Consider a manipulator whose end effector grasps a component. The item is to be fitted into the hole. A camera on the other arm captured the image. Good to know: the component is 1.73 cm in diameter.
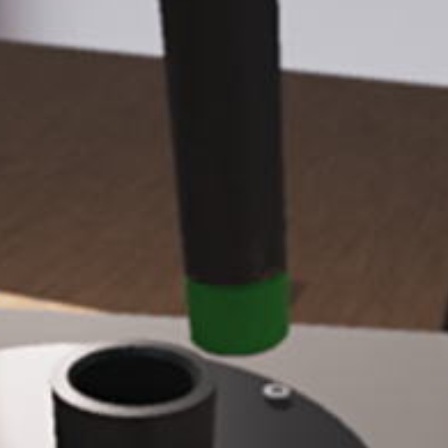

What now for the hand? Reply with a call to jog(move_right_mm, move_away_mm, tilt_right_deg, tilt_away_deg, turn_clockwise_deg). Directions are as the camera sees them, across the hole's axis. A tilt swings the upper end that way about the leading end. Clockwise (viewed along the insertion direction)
jog(-18.6, 0.6, 7, -1, 0)

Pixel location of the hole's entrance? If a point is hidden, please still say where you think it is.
[134, 374]

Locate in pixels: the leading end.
[239, 339]

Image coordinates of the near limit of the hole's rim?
[130, 403]

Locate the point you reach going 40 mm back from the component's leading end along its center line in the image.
[224, 88]

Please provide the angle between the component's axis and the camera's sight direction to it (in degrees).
67 degrees

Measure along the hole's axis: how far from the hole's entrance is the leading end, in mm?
8 mm

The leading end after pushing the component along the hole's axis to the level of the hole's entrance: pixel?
[236, 379]
